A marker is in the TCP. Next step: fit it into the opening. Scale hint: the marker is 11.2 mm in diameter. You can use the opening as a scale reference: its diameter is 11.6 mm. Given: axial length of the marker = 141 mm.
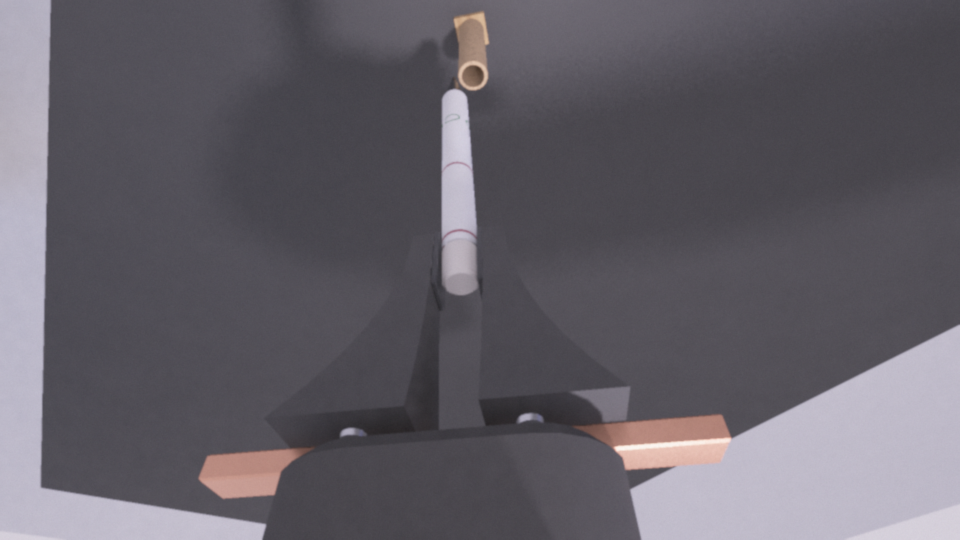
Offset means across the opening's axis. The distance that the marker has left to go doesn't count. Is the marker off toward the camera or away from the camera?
toward the camera

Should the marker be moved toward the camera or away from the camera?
away from the camera

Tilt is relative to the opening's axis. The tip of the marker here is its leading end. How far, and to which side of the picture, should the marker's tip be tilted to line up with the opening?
2° to the right

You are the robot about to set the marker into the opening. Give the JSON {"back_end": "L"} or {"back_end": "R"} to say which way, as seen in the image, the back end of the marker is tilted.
{"back_end": "R"}

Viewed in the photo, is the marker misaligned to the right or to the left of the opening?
Left

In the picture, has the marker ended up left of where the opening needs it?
Yes

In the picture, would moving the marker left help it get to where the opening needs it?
No
